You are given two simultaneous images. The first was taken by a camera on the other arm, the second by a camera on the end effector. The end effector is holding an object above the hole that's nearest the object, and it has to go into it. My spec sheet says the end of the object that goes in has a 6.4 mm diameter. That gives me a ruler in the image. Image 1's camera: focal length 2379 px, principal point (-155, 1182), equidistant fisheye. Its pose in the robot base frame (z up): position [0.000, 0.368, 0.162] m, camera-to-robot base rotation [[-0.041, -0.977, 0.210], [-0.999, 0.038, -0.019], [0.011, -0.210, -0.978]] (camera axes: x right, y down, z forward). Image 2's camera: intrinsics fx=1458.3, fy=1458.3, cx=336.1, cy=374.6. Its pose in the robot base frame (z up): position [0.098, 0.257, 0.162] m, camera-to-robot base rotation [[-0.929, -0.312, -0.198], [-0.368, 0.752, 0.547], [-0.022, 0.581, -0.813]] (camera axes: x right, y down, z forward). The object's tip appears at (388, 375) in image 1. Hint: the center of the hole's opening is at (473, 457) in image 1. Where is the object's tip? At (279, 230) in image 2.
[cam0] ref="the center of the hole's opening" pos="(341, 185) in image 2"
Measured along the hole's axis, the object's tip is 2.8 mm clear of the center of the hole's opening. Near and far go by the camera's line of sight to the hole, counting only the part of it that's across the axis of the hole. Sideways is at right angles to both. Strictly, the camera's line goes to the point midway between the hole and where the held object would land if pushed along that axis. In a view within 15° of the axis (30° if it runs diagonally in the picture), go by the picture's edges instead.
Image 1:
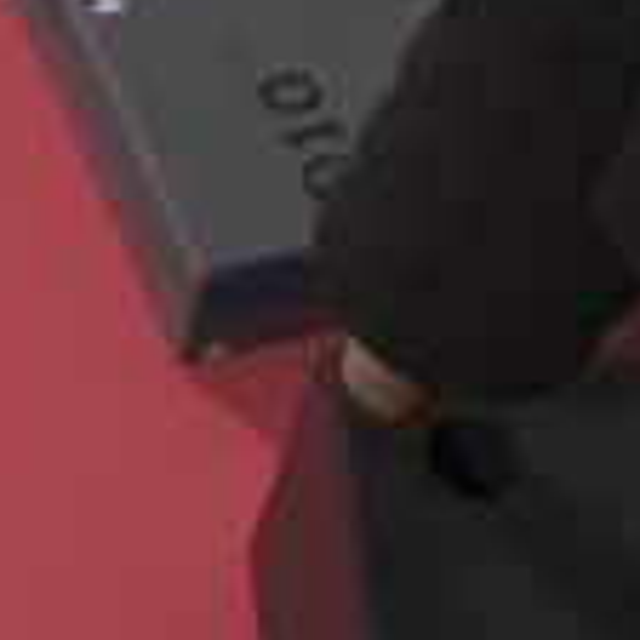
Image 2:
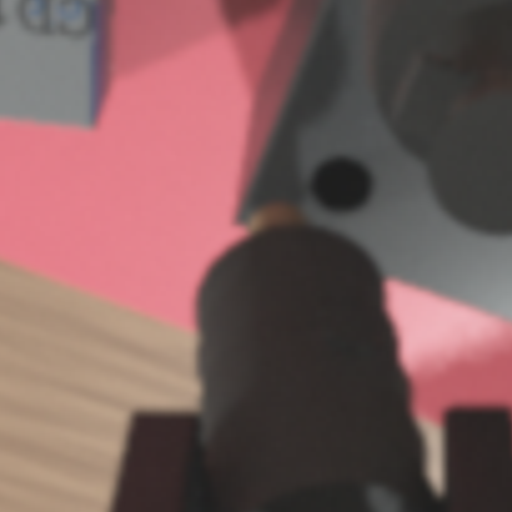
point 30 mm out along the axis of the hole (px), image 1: (605, 193)
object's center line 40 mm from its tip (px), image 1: (617, 48)
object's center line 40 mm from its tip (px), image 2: (316, 472)
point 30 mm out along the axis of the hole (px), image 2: (335, 353)
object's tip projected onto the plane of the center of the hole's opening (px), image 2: (281, 216)
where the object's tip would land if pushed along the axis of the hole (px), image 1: (379, 396)
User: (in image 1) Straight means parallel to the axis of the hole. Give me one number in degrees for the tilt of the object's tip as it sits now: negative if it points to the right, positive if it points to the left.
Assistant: +6°
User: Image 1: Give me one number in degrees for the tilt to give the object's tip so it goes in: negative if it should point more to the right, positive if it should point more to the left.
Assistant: -6°
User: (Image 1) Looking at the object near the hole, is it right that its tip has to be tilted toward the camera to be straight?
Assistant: Yes
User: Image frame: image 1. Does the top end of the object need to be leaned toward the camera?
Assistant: No
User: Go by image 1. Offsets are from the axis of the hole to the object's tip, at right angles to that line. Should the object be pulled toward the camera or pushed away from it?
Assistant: pulled
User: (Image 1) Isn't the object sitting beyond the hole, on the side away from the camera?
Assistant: Yes
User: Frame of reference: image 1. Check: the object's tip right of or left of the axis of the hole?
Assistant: left
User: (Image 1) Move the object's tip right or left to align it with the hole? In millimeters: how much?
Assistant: right, 7.2 mm
